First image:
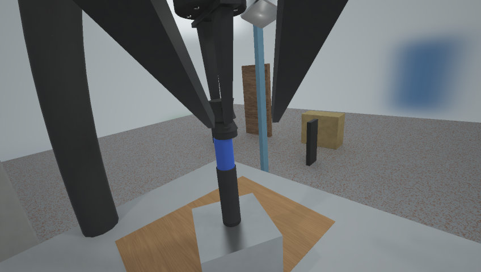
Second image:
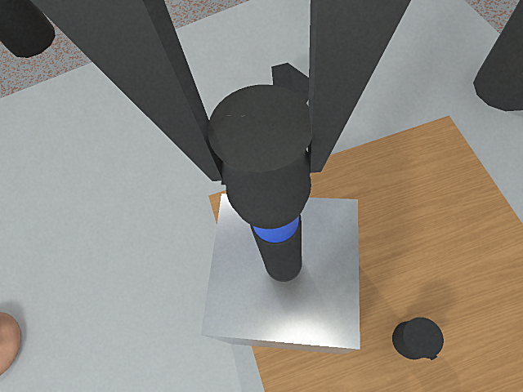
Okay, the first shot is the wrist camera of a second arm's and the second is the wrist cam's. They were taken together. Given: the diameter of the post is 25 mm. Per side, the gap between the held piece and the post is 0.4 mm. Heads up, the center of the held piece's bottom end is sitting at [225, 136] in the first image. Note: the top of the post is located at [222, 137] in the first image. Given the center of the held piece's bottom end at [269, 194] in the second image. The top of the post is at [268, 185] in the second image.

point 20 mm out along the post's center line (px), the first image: [221, 122]
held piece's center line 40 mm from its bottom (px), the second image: [262, 142]
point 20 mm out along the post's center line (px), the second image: [264, 162]
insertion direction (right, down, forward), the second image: [0.10, 0.41, 0.91]
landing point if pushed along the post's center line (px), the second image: [269, 195]
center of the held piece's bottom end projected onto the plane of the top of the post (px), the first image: [225, 136]
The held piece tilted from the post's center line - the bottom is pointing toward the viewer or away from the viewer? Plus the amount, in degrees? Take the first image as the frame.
toward, 1°
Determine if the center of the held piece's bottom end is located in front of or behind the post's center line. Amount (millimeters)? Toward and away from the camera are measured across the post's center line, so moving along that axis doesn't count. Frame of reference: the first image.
behind, 1.7 mm
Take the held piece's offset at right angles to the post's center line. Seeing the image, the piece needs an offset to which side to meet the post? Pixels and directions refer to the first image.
The left
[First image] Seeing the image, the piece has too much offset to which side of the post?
The right
